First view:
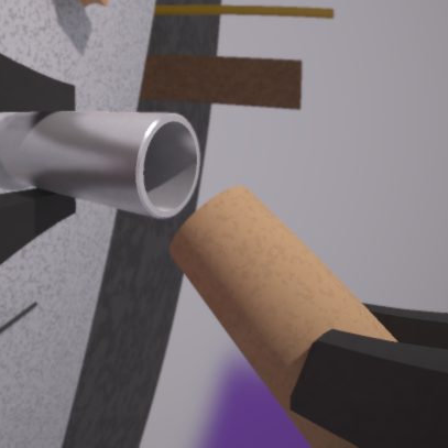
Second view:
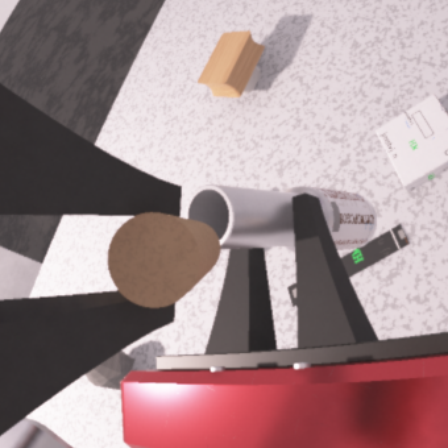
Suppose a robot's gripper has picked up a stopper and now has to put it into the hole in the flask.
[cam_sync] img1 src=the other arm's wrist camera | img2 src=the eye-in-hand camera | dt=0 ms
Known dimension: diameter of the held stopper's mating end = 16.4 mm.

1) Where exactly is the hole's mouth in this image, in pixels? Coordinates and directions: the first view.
x=172, y=166
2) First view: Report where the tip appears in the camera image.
x=210, y=223
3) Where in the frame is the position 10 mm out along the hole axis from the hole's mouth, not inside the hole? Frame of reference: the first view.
x=217, y=172
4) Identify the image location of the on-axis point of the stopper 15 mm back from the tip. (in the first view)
x=274, y=298
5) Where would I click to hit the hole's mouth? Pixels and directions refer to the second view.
x=207, y=217
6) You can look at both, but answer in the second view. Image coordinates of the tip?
x=192, y=248
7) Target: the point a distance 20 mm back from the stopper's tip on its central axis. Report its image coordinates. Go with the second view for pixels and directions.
x=179, y=252
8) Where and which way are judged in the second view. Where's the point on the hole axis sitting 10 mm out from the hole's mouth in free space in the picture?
x=184, y=216
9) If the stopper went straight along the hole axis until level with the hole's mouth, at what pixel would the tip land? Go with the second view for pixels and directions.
x=228, y=247
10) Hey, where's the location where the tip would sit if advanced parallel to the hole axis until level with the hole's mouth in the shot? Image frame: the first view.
x=135, y=207
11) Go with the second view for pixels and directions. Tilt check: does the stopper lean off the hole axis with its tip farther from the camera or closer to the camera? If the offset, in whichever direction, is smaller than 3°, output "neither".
Farther
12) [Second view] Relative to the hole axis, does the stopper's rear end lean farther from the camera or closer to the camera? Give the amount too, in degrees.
34° closer
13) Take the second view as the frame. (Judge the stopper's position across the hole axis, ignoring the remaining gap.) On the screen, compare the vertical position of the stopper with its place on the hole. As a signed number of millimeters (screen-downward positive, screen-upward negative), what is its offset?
+9.0 mm
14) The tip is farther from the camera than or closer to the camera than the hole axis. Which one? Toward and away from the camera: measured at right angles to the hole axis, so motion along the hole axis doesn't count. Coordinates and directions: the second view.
Closer
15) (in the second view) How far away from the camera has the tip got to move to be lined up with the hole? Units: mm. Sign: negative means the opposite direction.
8.0
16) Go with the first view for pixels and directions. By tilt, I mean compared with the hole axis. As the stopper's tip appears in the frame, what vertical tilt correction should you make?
Tip tilted down
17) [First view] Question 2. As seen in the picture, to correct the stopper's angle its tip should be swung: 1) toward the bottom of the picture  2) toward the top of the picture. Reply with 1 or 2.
1
